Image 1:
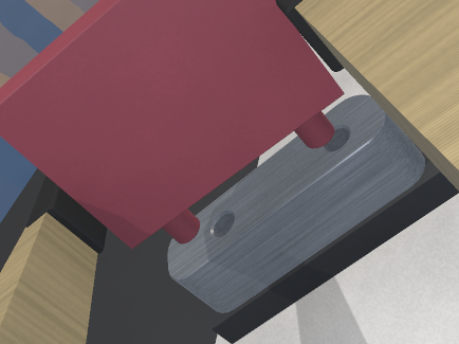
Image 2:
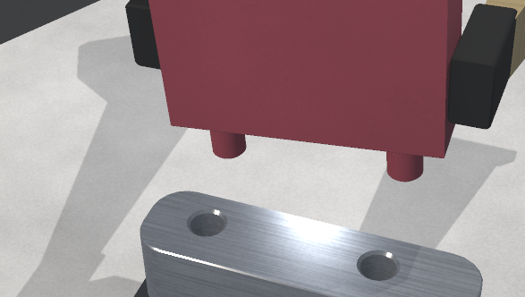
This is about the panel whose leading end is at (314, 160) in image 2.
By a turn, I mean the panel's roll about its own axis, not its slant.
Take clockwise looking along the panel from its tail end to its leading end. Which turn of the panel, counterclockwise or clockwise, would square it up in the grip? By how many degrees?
clockwise, 3.4°
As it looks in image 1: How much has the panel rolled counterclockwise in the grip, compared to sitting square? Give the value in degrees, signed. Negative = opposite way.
+3.4
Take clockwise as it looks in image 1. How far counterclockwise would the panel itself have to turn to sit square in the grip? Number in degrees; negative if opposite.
-3.4
